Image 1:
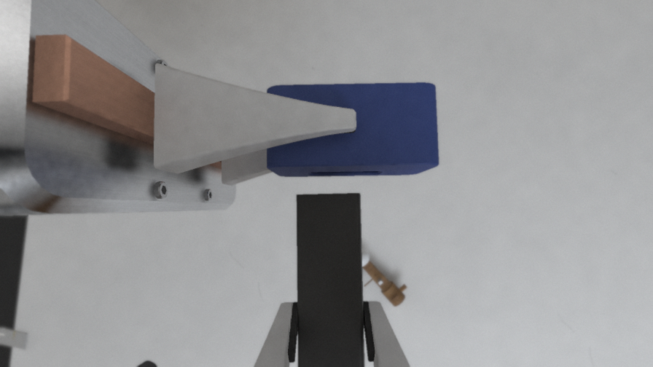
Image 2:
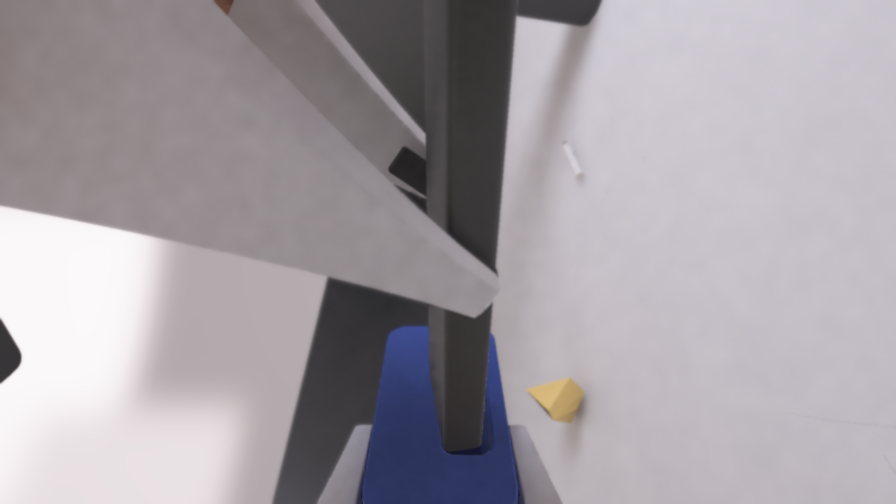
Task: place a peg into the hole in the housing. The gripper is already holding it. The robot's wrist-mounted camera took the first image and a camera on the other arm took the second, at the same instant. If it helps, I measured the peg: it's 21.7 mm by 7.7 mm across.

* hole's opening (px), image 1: [344, 173]
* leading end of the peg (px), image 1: [328, 194]
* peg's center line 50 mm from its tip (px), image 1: [331, 343]
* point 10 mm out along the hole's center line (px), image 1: [345, 201]
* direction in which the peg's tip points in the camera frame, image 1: [-0.02, -1.00, 0.08]
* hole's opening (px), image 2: [464, 404]
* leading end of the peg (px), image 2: [453, 403]
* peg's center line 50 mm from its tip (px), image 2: [459, 180]
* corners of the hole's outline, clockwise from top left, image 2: [441, 364], [483, 365], [492, 453], [441, 453]
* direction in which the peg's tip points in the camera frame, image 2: [-0.01, 0.86, 0.51]
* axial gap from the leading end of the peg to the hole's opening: 7.4 mm
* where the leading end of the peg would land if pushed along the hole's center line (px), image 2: [452, 426]
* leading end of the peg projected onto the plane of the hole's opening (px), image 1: [328, 172]
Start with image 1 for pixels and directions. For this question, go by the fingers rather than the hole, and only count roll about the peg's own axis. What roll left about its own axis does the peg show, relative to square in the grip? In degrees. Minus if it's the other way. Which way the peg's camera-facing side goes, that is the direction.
9
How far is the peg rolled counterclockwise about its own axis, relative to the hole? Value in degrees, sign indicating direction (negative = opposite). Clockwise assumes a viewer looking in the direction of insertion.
9
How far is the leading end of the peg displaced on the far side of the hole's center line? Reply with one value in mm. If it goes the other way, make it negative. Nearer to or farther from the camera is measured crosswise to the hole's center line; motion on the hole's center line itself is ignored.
-3.1
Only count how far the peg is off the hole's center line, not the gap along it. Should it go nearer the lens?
No
